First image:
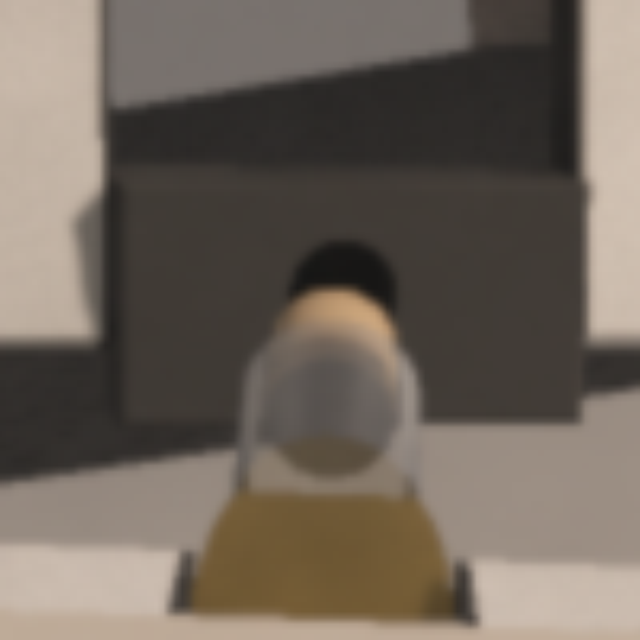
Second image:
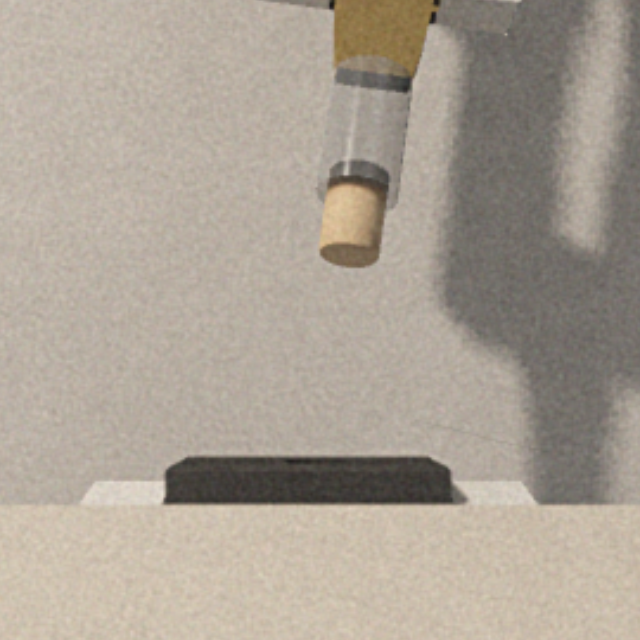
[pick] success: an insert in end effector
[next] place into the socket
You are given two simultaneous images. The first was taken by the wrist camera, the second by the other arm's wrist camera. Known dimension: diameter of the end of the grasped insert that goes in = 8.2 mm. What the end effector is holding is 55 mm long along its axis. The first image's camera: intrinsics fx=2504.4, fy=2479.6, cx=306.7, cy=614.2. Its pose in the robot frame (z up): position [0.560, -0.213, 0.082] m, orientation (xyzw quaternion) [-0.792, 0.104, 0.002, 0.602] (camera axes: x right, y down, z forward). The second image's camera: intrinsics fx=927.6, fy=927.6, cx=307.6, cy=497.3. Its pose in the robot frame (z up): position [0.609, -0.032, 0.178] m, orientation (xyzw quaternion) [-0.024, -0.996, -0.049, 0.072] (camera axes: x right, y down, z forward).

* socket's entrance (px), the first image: (343, 294)
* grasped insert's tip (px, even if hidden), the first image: (332, 346)
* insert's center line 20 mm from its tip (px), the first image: (328, 479)
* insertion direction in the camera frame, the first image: [-0.12, -0.24, 0.96]
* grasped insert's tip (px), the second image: (348, 255)
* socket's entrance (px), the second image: (314, 461)
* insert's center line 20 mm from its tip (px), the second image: (367, 118)
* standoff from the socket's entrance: 27.4 mm
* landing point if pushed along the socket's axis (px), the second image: (347, 461)
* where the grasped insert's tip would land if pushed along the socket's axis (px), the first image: (285, 296)

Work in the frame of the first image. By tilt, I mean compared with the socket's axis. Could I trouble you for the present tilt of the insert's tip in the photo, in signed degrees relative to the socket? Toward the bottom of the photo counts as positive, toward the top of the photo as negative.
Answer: -15°

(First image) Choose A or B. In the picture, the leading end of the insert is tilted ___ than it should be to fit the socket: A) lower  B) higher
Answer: B

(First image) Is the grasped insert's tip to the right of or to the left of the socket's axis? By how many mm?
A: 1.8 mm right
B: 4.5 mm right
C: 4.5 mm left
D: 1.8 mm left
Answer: C

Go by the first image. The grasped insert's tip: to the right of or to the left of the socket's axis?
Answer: left

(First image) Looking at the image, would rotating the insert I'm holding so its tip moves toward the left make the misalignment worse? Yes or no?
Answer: No

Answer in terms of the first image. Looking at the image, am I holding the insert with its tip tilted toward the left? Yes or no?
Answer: No
